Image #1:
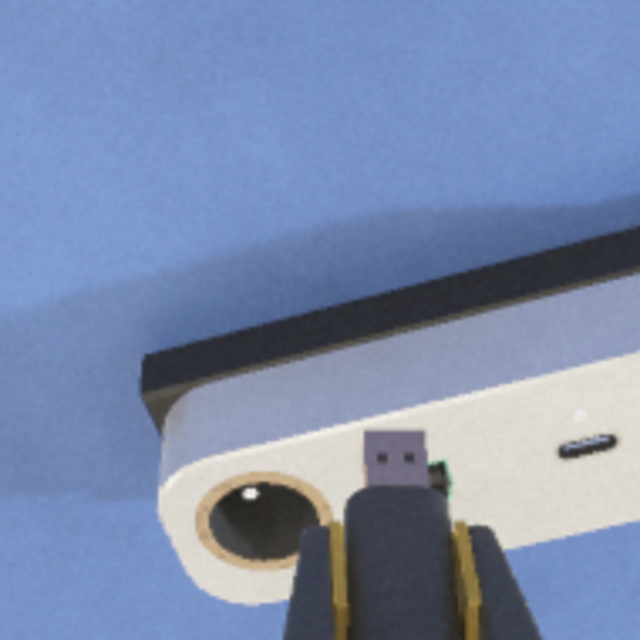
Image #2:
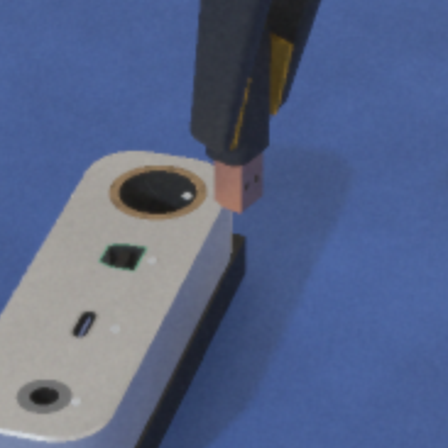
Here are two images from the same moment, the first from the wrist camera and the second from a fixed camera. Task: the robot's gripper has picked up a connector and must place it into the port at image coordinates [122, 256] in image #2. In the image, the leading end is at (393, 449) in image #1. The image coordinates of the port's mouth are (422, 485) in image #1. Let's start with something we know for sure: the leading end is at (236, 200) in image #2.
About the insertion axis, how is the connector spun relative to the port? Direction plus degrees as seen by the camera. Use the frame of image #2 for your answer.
CW 18°
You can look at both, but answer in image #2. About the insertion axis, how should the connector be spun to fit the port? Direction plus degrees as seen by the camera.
CCW 18°
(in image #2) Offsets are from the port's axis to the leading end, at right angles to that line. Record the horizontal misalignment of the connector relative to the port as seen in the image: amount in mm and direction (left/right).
23.9 mm right
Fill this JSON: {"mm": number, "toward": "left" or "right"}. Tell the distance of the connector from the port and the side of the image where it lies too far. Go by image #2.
{"mm": 23.9, "toward": "right"}
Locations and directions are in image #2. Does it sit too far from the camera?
No.
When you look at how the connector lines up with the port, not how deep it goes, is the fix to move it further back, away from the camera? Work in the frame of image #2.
Yes
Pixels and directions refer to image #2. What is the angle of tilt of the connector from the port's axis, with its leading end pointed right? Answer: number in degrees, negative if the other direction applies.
-1
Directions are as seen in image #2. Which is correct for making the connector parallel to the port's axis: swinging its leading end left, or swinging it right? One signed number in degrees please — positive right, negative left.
+1
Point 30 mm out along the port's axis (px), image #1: (438, 635)
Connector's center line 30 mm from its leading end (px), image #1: (401, 619)
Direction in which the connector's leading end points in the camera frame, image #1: [0.01, -0.67, 0.74]
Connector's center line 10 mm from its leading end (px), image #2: (237, 158)
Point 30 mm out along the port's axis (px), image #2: (117, 135)
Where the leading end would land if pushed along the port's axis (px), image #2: (236, 278)
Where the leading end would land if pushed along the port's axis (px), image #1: (385, 356)
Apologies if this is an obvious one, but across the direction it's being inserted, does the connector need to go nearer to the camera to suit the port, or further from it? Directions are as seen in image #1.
further
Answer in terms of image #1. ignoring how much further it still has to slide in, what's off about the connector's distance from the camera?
it's too close
